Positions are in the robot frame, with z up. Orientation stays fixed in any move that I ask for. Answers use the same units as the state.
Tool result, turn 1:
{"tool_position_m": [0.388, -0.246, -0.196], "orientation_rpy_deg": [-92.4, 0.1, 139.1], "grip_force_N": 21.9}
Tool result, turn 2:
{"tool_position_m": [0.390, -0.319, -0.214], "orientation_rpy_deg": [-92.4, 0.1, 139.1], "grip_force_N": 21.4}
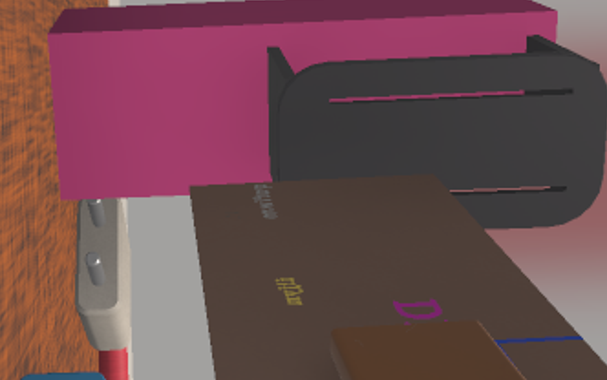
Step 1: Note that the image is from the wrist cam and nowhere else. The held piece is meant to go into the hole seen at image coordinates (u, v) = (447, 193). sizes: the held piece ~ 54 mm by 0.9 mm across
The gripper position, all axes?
[0.390, -0.319, -0.214]

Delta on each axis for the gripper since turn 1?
[0.002, -0.073, -0.018]
